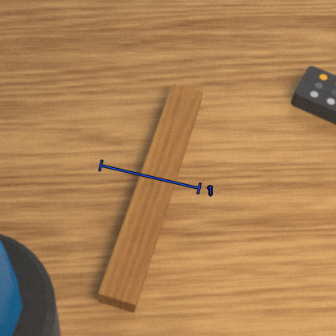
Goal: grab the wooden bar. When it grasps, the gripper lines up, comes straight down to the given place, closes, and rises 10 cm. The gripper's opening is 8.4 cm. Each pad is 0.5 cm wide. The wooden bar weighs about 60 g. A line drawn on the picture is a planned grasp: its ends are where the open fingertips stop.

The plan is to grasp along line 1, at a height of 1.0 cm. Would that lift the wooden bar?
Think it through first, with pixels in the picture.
Open fingertips: [100, 165] and [199, 188]
Way in: clear.
The fingers overlap it by 0.6 cm from their tips.
Width at the pads: 2.8 cm
Once gripped, the pads press on it head-on.
Weight: about 60 g
Center of mass: [155, 187], 0.7 cm horizontally from the middle of where it's gripped
The pads can hold that.
Answer: Yes
